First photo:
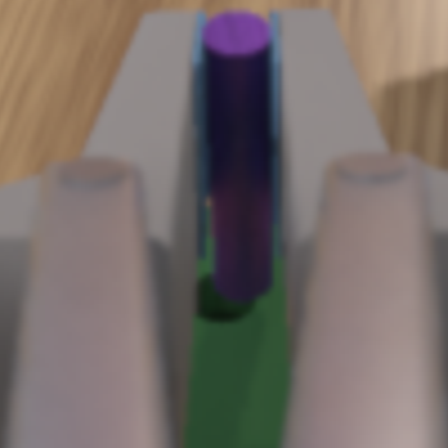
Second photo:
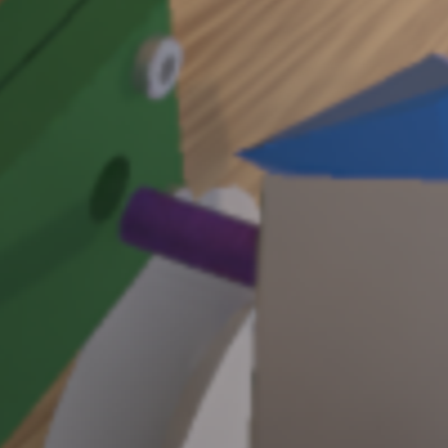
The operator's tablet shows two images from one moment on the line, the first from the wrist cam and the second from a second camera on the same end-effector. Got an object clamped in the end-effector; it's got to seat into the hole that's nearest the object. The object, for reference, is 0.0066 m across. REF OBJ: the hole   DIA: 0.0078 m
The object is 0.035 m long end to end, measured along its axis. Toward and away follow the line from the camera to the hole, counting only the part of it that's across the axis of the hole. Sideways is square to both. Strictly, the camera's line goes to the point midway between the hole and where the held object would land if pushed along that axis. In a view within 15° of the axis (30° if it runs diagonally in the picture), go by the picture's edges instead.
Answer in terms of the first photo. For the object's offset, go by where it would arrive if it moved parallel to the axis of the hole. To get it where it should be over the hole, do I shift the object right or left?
left
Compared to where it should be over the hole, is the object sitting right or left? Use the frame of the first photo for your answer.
right
